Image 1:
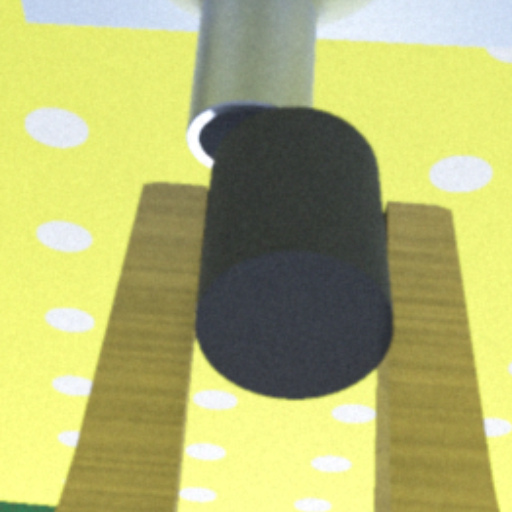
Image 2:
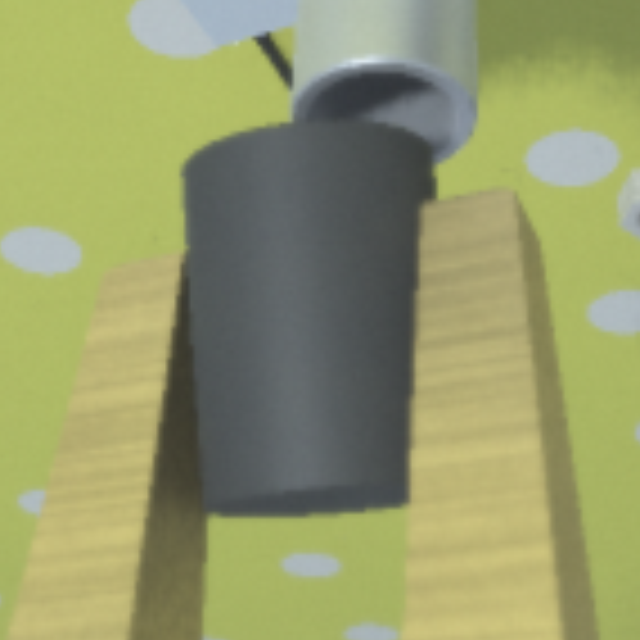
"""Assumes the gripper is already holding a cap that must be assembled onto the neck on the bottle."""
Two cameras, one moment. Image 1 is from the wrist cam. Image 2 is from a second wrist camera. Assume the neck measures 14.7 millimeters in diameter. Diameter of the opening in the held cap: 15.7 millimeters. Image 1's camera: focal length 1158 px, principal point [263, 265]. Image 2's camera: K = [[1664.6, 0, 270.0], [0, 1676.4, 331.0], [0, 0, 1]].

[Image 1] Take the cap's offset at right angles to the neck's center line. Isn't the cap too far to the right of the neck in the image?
Yes
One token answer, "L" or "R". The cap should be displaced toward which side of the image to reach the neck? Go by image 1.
L
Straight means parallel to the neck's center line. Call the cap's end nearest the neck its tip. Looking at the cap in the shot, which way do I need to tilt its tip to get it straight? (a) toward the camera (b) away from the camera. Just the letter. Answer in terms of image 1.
a
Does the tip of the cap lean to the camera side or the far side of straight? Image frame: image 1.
It leans to the far side, by 20.4°.
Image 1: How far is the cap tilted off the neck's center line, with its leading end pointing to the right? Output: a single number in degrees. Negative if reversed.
-1.1
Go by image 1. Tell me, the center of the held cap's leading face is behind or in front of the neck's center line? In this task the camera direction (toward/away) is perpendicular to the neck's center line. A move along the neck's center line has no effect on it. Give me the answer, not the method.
behind
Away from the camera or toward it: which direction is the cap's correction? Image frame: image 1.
Toward the camera.
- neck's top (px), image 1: [248, 142]
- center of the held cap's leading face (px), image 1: [294, 177]
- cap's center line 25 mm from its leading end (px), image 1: [294, 319]
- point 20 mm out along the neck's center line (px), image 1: [236, 290]
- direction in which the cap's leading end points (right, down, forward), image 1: [0.02, -0.62, 0.78]
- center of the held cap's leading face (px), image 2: [306, 161]
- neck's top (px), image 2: [383, 121]
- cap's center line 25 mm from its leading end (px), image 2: [333, 481]
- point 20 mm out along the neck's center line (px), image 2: [376, 341]
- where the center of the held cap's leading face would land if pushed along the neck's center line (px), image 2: [308, 125]
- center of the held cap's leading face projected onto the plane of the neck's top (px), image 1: [296, 153]
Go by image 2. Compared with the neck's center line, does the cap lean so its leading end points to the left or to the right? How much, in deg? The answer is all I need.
left, 7.3°
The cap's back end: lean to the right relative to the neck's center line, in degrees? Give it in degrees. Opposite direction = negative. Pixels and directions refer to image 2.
7.3
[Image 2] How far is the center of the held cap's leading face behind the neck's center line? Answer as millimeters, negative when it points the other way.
0.9
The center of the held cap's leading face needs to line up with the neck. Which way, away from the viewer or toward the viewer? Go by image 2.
toward
